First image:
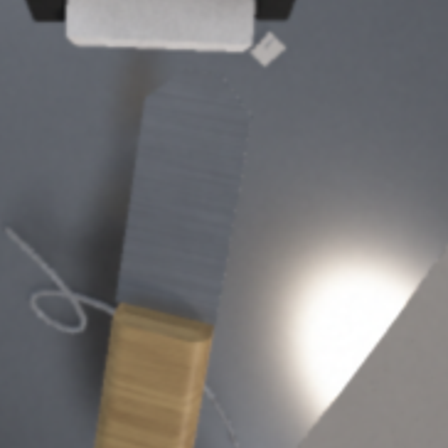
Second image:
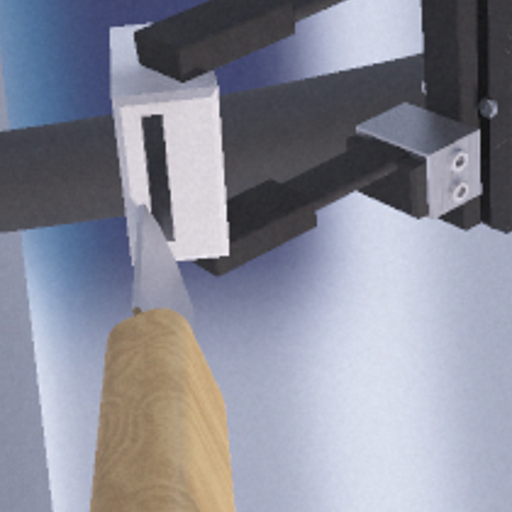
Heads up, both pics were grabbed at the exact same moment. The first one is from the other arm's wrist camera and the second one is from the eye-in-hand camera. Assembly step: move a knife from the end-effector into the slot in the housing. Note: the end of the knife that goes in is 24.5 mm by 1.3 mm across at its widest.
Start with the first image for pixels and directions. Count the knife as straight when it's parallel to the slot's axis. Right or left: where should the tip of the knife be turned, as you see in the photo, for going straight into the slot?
left

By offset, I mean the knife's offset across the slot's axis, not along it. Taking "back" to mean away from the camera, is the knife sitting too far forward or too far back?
too far back

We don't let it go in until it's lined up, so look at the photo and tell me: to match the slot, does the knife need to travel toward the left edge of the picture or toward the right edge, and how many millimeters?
Toward the left edge, 12 mm

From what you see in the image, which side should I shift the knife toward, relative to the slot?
The left
